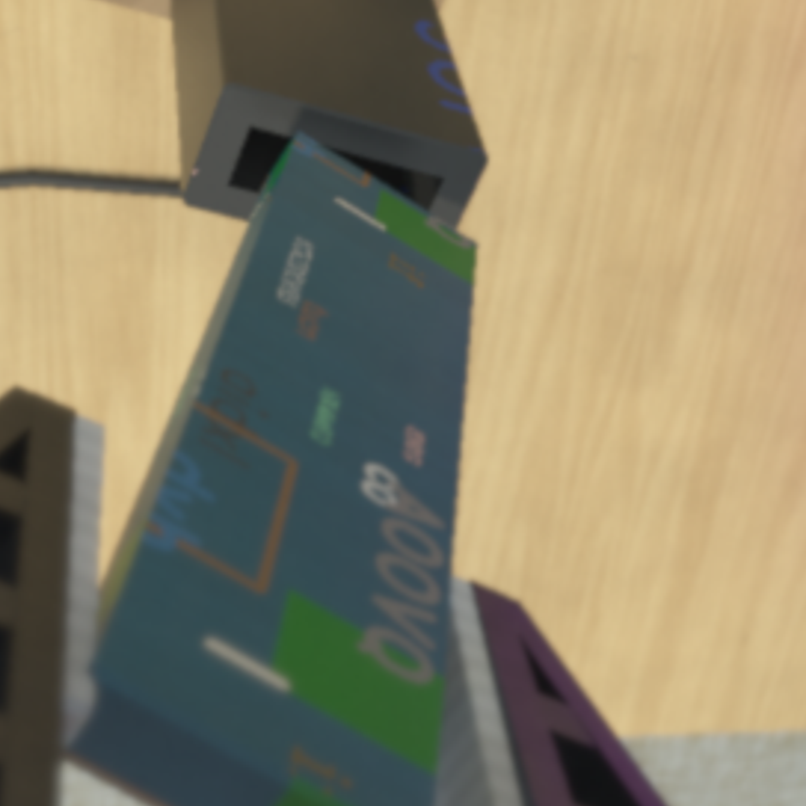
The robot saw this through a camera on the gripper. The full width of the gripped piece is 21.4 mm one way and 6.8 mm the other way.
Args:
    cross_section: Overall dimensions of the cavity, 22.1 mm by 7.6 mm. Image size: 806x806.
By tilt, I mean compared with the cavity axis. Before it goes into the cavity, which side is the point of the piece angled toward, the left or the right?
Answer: It's angled toward the right.
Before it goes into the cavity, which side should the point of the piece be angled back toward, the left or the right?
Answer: It should be angled back toward the left.
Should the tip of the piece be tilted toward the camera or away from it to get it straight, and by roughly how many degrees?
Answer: Toward the camera, 14°
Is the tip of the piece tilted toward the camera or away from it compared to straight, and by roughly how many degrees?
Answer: Away from the camera, 14°
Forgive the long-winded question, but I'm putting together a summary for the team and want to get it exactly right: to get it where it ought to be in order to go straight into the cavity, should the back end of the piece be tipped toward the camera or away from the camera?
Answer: Away
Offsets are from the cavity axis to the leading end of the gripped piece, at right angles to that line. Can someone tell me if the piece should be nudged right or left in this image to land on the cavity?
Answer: It should be nudged left.
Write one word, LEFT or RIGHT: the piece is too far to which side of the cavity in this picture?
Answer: RIGHT
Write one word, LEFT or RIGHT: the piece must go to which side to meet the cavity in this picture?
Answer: LEFT
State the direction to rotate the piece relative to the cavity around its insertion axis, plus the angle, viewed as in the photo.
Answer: counterclockwise, 11°
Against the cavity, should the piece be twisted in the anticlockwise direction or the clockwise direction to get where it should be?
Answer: anticlockwise
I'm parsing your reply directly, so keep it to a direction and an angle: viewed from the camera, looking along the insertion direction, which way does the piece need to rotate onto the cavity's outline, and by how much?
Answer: counterclockwise 11°
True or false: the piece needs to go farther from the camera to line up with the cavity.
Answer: True
